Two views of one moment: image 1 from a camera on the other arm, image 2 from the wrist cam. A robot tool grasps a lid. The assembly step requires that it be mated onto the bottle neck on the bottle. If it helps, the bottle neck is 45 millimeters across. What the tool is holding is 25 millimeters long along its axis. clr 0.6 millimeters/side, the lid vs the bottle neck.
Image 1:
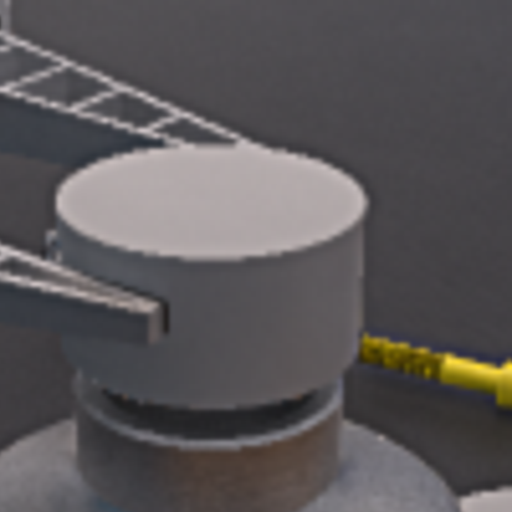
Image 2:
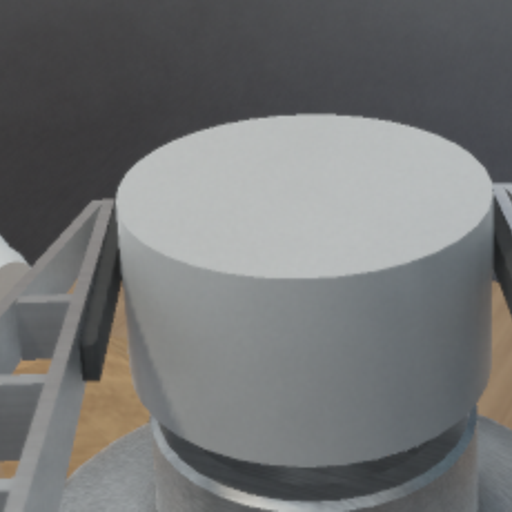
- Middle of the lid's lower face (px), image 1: [209, 338]
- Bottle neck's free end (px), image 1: [209, 376]
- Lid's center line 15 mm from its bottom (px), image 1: [210, 254]
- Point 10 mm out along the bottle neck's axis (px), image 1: [209, 321]
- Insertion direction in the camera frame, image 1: [0.06, 0.91, 0.42]
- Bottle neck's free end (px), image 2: [312, 395]
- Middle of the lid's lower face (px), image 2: [309, 351]
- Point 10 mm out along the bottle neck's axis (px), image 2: [309, 331]
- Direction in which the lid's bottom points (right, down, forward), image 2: [0.05, 0.96, 0.26]
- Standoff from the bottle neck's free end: 7 mm
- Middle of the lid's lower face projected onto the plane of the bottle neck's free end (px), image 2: [311, 395]
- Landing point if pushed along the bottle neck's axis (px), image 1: [209, 375]
